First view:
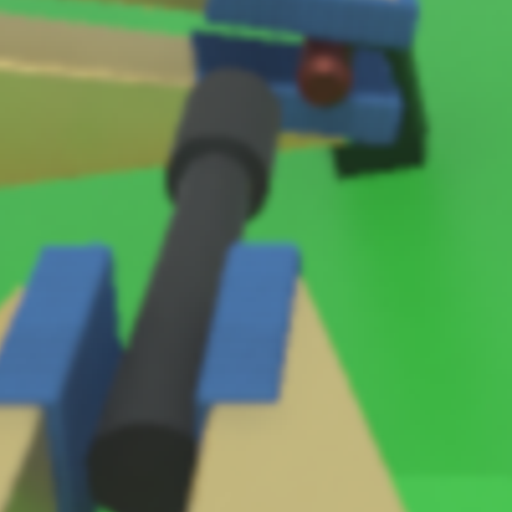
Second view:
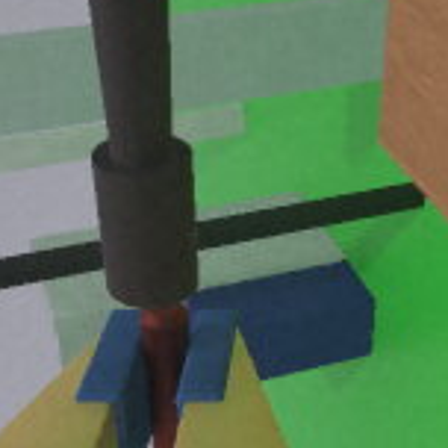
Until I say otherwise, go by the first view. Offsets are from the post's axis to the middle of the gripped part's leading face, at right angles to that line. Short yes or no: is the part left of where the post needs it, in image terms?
Yes
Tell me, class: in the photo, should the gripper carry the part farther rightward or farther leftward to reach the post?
It should carry it farther rightward.
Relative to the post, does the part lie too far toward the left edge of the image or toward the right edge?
It lies too far toward the left edge.
